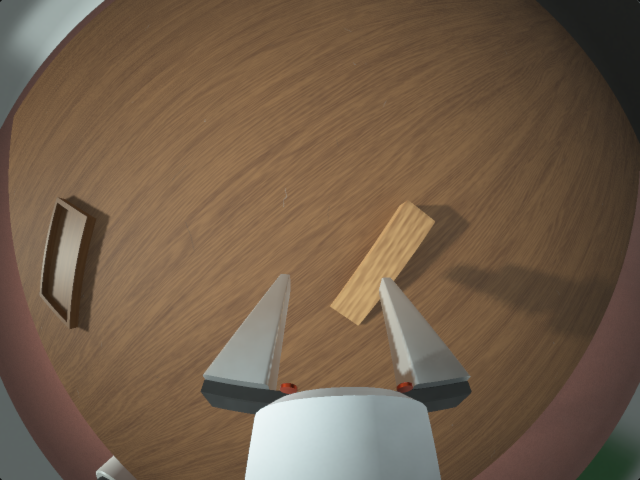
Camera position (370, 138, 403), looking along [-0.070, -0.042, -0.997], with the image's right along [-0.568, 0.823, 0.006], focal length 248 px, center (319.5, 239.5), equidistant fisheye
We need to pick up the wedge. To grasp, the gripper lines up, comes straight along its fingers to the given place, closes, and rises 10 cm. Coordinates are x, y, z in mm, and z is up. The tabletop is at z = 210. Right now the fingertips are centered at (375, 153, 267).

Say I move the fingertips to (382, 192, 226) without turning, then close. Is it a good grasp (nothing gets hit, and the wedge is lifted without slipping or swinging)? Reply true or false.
false
